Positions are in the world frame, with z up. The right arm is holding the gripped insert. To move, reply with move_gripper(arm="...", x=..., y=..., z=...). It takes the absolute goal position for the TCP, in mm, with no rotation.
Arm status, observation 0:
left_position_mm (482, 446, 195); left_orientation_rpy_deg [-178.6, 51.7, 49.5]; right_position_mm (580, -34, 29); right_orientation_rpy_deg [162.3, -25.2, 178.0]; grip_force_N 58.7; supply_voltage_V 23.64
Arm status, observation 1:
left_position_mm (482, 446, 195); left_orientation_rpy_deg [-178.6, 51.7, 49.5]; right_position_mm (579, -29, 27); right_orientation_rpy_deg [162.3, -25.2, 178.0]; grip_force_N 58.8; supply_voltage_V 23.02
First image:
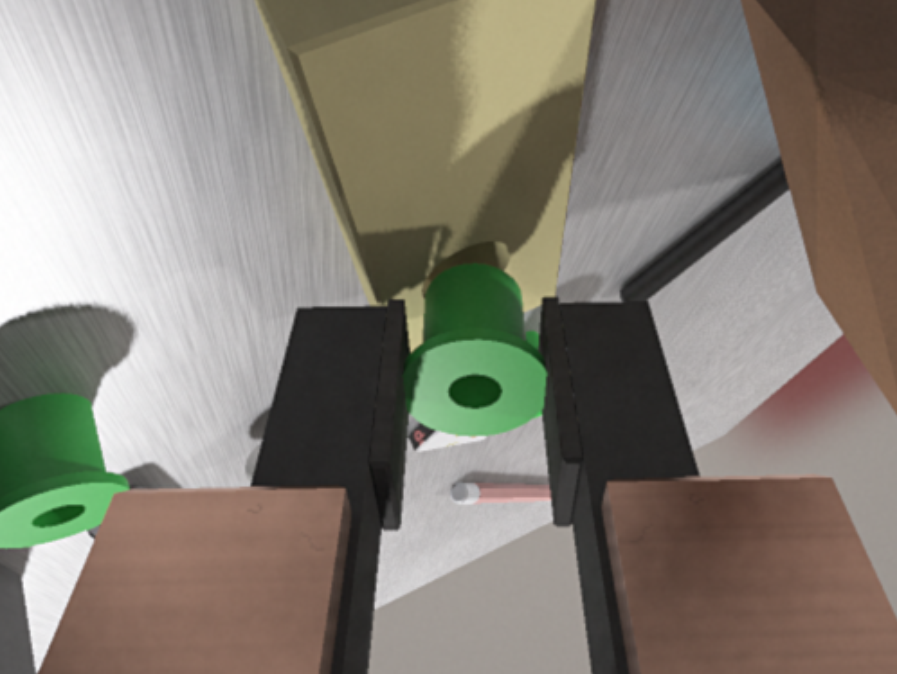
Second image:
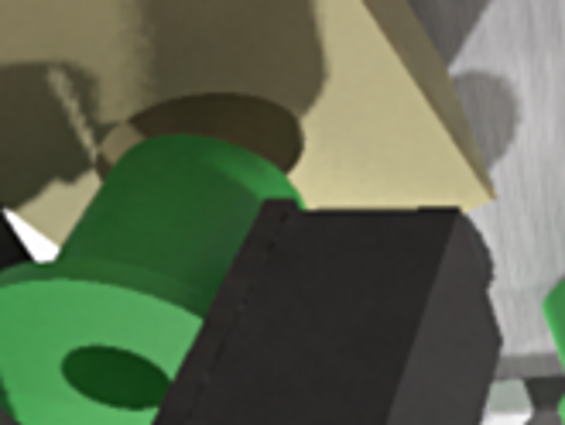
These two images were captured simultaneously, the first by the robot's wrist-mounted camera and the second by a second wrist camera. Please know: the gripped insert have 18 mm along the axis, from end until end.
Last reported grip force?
58.8 N
